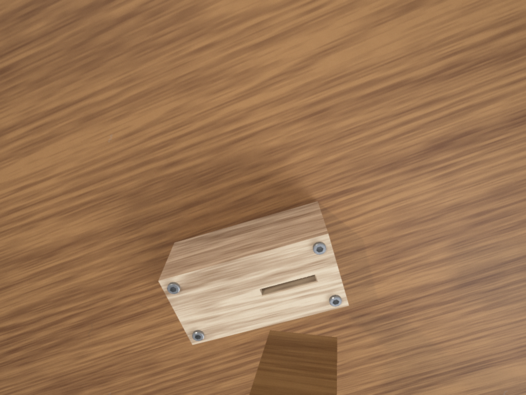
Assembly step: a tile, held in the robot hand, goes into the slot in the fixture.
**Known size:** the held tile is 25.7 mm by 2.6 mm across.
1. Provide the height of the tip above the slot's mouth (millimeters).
33.1 mm

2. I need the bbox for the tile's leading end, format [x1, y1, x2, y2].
[270, 329, 337, 343]

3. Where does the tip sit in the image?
x=303, y=336

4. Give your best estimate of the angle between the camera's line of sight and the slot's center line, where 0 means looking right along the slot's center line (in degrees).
37.5 degrees

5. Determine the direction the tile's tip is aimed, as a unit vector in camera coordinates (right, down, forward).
[0.20, -0.21, 0.96]

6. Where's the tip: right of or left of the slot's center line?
Right

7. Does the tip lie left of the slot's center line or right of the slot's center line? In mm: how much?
Right, 3.8 mm

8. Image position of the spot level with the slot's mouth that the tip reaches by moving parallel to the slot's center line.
x=295, y=283

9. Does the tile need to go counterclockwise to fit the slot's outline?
Yes

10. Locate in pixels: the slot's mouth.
x=288, y=285

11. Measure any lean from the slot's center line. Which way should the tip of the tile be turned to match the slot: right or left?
Left

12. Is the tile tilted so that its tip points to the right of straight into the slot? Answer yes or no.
yes

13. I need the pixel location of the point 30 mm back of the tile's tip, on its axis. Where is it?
x=293, y=392

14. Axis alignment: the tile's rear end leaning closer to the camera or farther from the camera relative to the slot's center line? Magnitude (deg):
Closer, 12.7 degrees

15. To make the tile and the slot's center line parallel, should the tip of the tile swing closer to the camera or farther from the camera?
Closer

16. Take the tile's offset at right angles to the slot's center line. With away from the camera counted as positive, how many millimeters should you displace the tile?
1.0 mm

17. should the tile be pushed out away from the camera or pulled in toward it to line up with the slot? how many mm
pushed out away from the camera, 1.0 mm

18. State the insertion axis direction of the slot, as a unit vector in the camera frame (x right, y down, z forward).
[0.00, -0.41, 0.91]

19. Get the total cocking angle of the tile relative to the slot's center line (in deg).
16.1 degrees
